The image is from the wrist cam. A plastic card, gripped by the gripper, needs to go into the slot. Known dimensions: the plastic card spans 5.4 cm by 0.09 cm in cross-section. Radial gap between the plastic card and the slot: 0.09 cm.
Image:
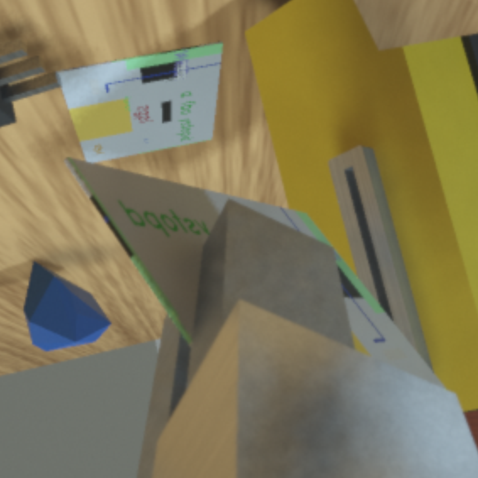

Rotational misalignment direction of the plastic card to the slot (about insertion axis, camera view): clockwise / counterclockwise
counterclockwise
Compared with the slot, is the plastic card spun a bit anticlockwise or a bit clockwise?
anticlockwise
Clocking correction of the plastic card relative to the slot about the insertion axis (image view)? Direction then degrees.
CW 24 deg
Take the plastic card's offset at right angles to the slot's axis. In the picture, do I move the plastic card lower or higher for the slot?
Move it higher in the picture.
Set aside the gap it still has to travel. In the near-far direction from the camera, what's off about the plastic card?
It's too near the camera.
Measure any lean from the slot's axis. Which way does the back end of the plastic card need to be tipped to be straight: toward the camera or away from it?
The back end needs to be tipped away from the camera.
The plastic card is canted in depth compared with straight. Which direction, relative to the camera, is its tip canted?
Away from the camera
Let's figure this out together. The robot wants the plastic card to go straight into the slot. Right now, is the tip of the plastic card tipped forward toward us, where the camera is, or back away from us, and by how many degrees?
Back away from us, 11 degrees.
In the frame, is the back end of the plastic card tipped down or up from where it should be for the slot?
up
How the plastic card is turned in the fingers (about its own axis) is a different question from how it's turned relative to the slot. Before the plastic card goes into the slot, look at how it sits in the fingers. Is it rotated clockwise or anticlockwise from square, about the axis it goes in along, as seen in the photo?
It's rotated clockwise from square.
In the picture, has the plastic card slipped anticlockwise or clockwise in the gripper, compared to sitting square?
clockwise
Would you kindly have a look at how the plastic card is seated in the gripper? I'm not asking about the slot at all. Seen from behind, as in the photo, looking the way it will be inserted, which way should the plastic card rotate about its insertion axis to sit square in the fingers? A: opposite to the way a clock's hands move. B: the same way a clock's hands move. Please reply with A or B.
A
